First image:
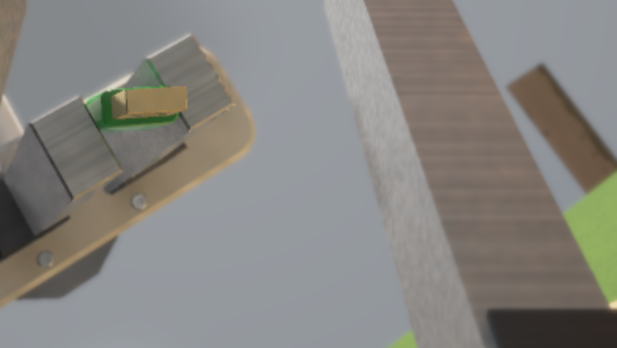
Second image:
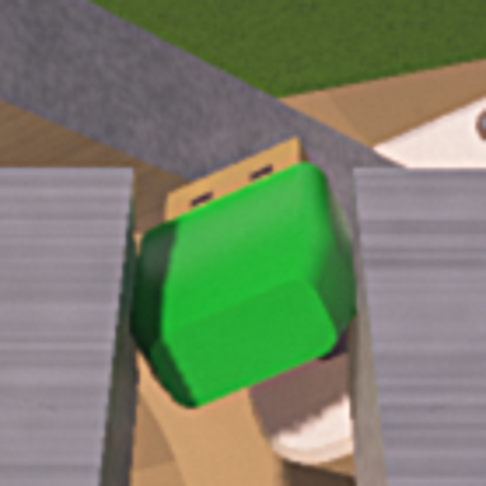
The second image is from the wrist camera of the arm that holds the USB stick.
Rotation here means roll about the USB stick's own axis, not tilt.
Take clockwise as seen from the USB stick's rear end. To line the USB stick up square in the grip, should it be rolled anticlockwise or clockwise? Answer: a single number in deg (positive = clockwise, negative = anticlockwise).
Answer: 25.0
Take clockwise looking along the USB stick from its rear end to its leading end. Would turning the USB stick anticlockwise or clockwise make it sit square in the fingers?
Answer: clockwise
